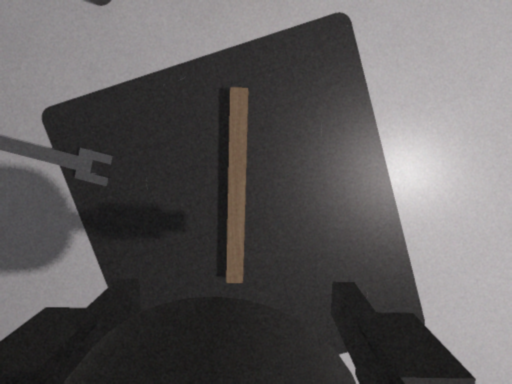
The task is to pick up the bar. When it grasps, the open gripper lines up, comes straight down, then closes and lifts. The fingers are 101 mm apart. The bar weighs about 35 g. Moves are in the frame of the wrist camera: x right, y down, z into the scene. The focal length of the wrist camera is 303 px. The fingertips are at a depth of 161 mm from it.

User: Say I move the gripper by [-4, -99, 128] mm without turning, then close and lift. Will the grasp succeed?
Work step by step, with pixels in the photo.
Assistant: Open fingertips: [187, 145] and [293, 146]
Their height above the table: 25 mm
Way in: clear.
Between the pads: nothing. They close 7 mm short of it.
Answer: No

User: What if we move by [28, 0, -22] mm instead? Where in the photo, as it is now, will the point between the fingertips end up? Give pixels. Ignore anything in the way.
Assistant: [294, 311]

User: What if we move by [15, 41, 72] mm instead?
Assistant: [261, 315]
